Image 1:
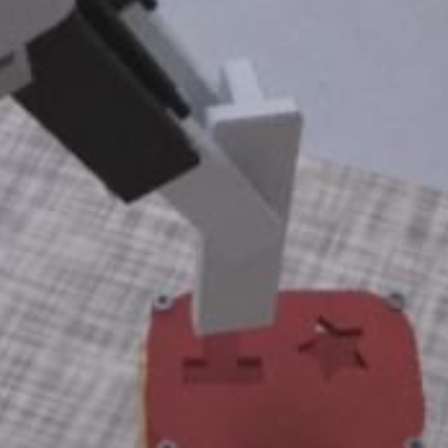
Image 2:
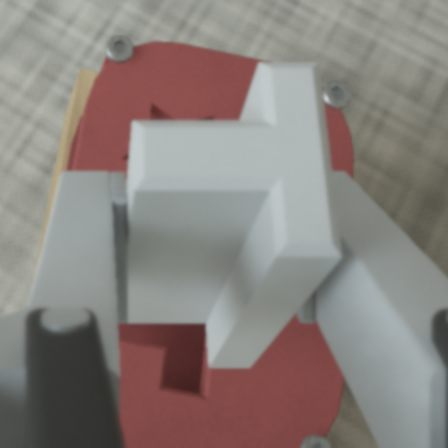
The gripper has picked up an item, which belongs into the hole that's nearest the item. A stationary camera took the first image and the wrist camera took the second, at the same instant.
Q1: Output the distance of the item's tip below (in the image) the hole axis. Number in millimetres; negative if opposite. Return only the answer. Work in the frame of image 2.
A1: 1.0
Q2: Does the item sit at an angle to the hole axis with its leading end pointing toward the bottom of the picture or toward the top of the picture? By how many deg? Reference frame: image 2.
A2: down, 1°
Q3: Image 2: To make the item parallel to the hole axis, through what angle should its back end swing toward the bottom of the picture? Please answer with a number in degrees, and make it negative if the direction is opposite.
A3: 1
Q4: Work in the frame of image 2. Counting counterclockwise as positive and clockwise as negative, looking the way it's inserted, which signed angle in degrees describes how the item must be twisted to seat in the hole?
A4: -10°
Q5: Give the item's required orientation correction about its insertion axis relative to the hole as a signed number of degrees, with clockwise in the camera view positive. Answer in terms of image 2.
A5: 10°
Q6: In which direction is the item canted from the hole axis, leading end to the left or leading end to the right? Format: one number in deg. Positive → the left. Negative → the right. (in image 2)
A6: -7
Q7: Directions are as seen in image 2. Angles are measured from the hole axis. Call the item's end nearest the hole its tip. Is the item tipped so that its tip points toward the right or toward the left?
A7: Its tip points toward the right.
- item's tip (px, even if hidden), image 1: (225, 302)
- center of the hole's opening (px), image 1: (222, 349)
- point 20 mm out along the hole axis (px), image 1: (226, 318)
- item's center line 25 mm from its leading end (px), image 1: (231, 248)
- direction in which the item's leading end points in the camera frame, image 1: [-0.05, 0.62, 0.79]
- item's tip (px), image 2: (182, 300)
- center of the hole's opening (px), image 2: (154, 319)
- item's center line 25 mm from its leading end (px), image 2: (192, 270)
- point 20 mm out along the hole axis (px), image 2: (172, 303)
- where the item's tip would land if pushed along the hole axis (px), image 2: (154, 324)
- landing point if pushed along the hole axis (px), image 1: (219, 349)
